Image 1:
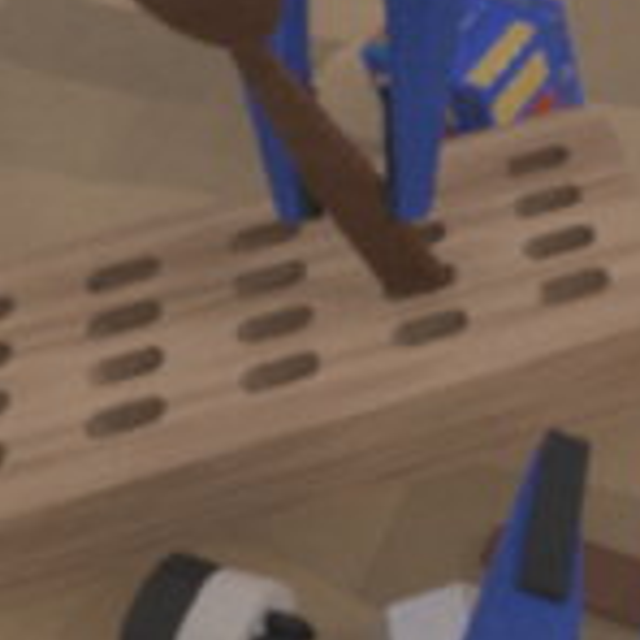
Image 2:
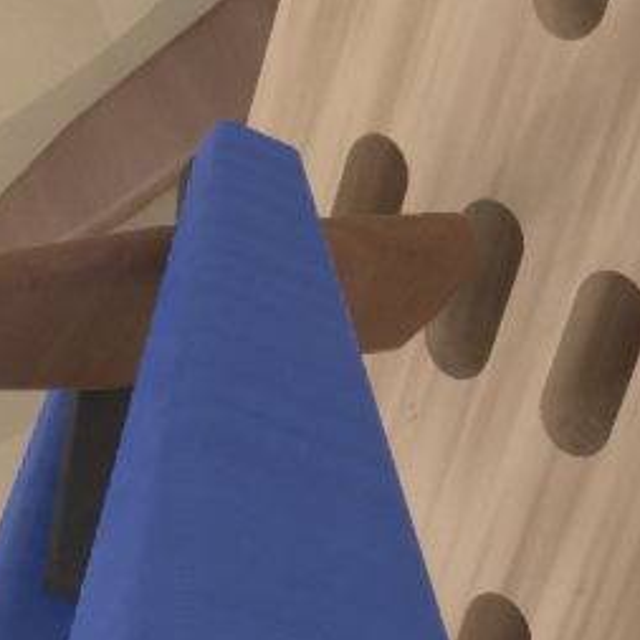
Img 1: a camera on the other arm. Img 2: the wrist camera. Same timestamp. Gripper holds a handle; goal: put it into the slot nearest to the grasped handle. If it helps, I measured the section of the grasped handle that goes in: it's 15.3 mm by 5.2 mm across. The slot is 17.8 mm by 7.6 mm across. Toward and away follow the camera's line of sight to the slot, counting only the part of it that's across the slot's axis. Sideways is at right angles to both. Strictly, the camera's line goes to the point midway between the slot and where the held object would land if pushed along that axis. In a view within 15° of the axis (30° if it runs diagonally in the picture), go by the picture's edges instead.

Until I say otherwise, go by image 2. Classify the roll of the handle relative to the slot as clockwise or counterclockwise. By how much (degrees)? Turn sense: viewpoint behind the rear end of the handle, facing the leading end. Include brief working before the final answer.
Across its leading end, its midline runs from [435, 267] to [456, 291]
Matched to the slot, that would run from [433, 271] to [458, 287]
So it's rolled about 16° clockwise
Answer: Clockwise, 16°
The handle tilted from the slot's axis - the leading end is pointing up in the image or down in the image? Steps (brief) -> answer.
Leading end at [445, 279]
50 mm back along its center line: [48, 315]
If it were straight, that would be at [29, 393]
The difference has a component of 68.6 px up in the image
At about 13.84 px/mm, that's 68.6 / 13.84 = 5.0 mm
Its rear end leans asin(5.0 / 50) = 6° that way, so its leading end points down in the image
Answer: Down
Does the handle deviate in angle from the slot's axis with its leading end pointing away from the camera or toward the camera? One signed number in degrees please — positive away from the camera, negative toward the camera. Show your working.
If it were straight, the handle would be seen about 39° from end-on
It's seen about 35° from end-on
Its rear end leans 39 - 35 = 4° toward the camera, so its leading end points away from the camera
Answer: +4
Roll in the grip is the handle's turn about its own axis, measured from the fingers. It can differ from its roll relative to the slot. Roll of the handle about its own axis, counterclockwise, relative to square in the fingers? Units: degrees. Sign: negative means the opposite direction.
+4
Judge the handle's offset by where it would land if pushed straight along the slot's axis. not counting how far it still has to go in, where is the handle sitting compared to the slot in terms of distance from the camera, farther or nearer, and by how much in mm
farther, 2.1 mm
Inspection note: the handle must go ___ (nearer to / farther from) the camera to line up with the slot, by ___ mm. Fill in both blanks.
Nearer to, 2.1 mm
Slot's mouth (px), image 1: [419, 282]
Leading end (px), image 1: [421, 289]
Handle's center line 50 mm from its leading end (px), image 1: [325, 156]
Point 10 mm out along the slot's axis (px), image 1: [408, 257]
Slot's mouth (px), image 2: [473, 290]
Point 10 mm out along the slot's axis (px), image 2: [404, 309]
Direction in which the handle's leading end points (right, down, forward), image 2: [0.62, -0.01, 0.79]
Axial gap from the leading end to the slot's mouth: 0.7 mm
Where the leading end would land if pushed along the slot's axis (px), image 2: [450, 278]
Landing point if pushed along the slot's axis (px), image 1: [422, 290]
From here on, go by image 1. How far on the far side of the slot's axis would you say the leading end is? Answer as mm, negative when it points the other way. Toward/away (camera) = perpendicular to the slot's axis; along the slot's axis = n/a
-2.7
